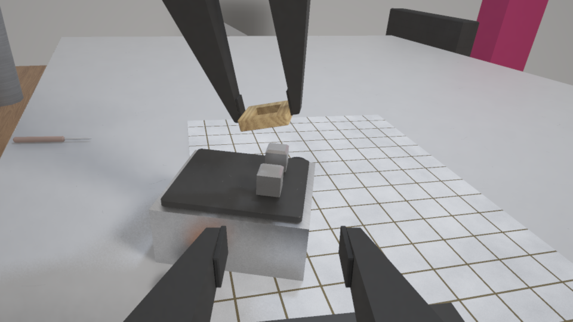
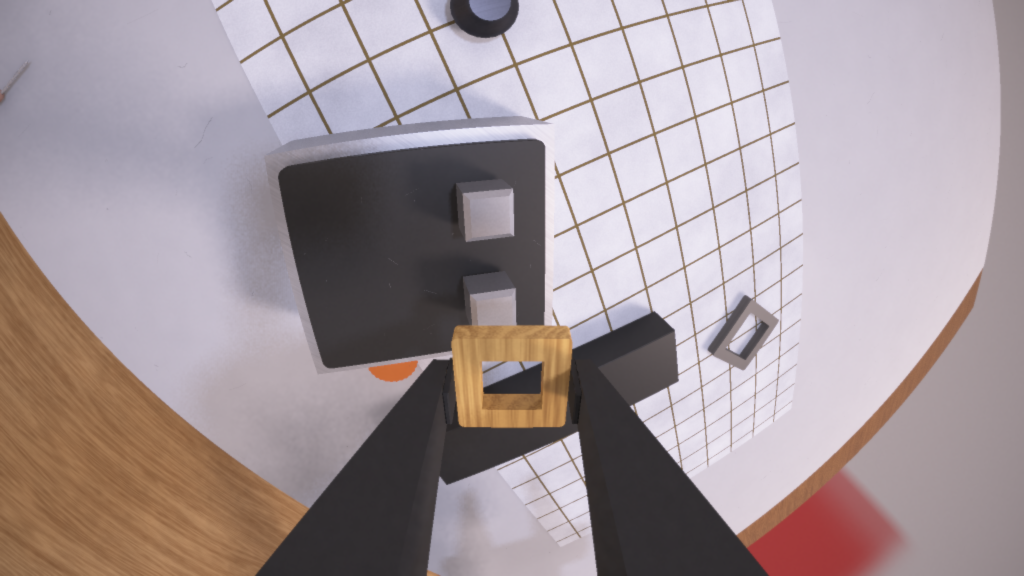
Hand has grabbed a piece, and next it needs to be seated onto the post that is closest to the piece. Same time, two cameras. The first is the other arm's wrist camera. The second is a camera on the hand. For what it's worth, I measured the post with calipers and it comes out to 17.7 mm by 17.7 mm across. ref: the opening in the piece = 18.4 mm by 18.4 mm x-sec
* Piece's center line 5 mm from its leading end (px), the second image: (511, 381)
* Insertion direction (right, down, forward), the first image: [-0.06, 0.88, 0.46]
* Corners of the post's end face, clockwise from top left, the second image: (476, 301), (511, 295), (512, 326), (478, 332)
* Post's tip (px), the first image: (270, 168)
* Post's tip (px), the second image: (495, 314)
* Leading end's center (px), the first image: (268, 120)
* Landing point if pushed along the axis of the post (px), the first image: (266, 167)
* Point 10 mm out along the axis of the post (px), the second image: (501, 327)
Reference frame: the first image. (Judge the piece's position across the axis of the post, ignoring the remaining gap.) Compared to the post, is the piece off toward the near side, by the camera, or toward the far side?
Toward the far side, 1.5 mm.
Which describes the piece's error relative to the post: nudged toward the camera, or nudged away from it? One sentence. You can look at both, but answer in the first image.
It's nudged away from the camera.
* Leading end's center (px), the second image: (511, 371)
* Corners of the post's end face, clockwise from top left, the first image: (263, 163), (281, 165), (278, 174), (259, 171)
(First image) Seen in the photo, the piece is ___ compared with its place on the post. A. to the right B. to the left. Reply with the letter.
B
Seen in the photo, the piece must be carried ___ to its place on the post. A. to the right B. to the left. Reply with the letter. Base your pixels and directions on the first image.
A
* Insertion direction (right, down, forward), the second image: [-0.26, -0.44, 0.86]
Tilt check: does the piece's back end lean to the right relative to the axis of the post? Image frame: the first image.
No
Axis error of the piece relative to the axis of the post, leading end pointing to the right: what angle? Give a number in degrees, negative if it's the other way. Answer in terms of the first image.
15
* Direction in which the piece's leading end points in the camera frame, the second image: [0.00, -0.44, 0.90]
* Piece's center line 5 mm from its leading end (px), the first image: (267, 113)
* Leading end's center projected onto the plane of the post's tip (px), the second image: (486, 313)
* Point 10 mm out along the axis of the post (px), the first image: (271, 156)
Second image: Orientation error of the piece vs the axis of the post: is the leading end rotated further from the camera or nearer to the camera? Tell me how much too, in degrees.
6° further
